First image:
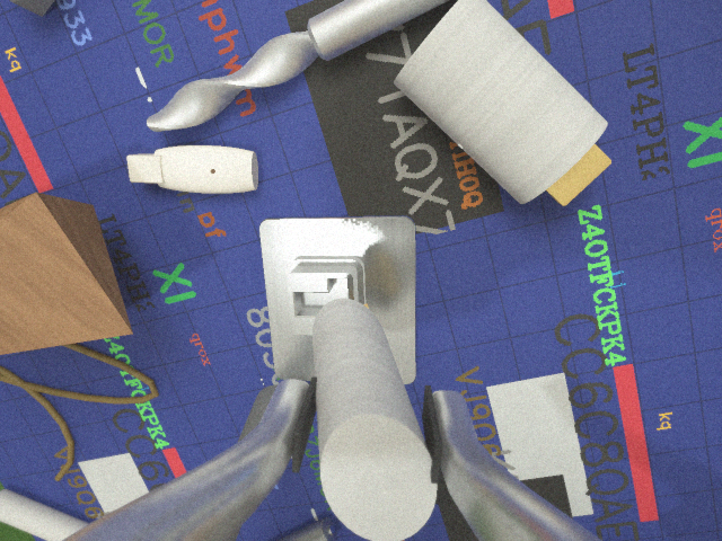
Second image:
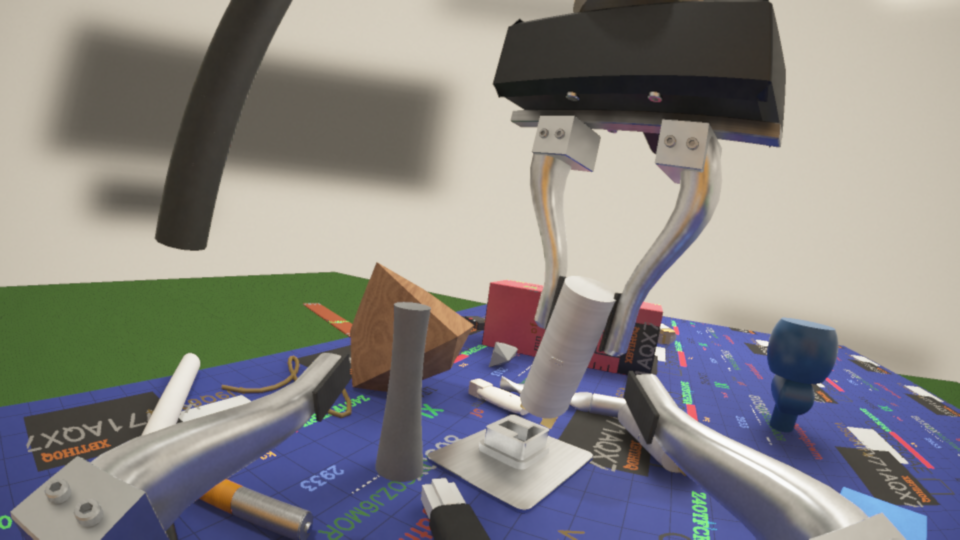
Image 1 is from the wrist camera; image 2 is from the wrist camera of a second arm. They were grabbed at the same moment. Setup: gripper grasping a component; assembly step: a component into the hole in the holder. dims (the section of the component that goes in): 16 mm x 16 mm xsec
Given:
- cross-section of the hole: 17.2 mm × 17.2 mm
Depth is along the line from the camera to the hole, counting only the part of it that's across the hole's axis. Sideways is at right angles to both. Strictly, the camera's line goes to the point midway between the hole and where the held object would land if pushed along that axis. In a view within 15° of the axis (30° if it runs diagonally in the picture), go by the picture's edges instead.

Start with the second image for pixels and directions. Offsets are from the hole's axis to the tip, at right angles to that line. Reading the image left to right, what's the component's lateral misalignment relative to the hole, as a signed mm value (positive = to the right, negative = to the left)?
+7.4 mm
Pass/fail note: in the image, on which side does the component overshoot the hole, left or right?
Right
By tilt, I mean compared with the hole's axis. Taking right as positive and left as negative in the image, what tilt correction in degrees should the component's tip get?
12°
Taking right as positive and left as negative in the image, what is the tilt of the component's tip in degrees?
-12°
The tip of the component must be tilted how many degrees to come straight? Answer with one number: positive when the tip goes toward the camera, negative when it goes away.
+10°
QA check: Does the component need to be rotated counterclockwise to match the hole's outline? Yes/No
No
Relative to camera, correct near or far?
Far
